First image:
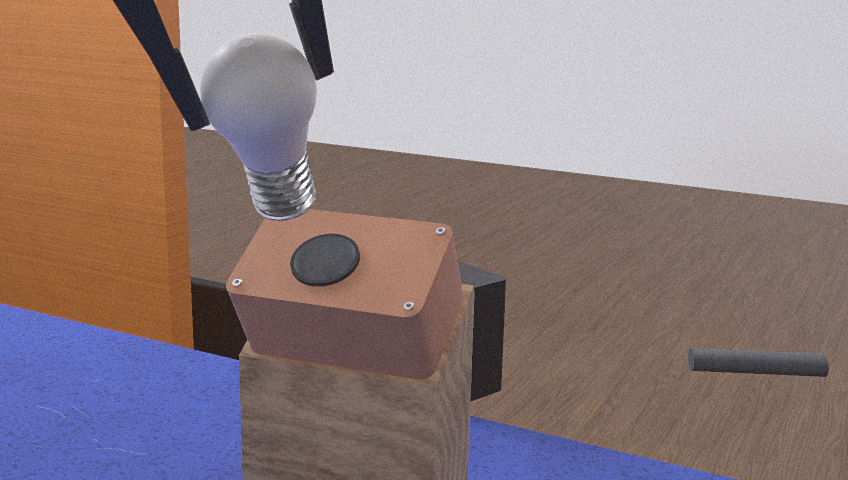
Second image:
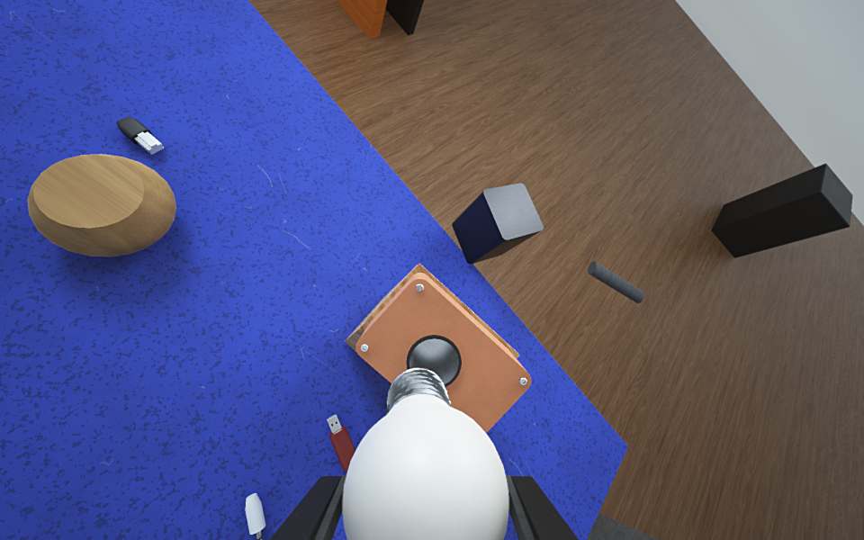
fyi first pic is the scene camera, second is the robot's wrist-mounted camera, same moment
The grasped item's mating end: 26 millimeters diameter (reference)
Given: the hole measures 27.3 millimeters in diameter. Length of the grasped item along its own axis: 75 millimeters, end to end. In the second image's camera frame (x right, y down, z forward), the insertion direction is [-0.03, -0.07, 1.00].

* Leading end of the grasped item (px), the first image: x=285, y=201
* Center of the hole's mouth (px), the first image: x=324, y=257
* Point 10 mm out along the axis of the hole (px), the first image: x=319, y=241
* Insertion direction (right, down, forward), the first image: [0.14, 0.72, 0.68]
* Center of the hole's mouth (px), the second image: x=434, y=363
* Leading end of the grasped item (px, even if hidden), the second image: x=417, y=395
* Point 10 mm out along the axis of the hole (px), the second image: x=434, y=370
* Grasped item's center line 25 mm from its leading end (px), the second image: x=420, y=428
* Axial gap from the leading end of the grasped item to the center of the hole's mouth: 37 mm
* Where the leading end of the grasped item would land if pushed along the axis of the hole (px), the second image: x=418, y=363
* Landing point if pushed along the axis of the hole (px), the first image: x=306, y=265

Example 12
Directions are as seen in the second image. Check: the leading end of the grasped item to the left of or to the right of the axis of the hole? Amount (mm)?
9 mm left

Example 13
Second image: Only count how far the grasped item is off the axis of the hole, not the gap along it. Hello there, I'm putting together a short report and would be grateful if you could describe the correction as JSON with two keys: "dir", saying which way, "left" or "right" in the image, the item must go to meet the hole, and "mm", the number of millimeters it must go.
{"dir": "right", "mm": 9}

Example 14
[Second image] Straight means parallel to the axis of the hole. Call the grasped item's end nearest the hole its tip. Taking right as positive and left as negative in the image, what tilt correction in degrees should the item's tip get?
3°

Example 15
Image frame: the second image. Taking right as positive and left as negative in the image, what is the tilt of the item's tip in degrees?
-3°

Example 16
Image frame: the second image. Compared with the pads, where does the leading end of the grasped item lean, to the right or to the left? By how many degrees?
5° left

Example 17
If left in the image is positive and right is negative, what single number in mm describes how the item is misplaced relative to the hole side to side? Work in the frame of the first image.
+9 mm

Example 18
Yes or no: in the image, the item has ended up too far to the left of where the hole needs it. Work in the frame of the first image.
Yes

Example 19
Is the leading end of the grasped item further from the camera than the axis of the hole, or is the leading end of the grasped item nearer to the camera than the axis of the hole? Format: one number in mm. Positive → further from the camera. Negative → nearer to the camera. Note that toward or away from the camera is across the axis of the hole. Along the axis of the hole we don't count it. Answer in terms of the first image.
-1
